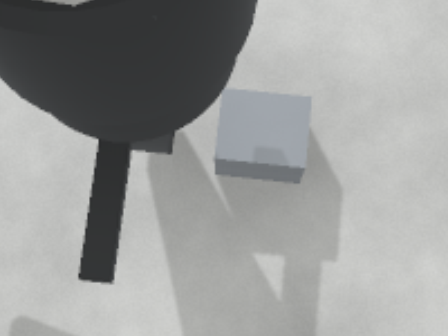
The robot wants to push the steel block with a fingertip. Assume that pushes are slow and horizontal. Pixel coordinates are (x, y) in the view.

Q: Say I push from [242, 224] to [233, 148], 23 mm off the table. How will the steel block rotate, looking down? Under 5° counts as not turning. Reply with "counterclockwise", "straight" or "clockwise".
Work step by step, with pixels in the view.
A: In the view, it goes mostly up.
The center of mass is at [262, 137]. Projected to the push's height, it's at [263, 130].
The push's line passes left of the center of mass.
Pushing up, left of the center of mass, turns it clockwise.
Answer: clockwise
